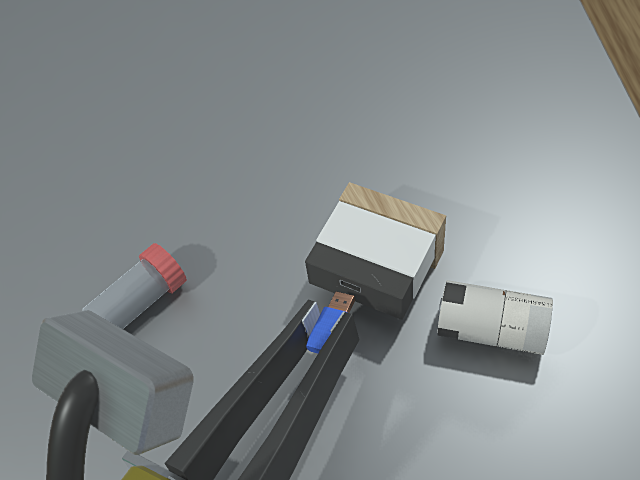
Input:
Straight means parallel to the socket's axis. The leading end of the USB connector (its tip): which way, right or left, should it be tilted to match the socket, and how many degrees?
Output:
Right, 2°
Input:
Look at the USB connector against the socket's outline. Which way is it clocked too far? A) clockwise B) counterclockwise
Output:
B
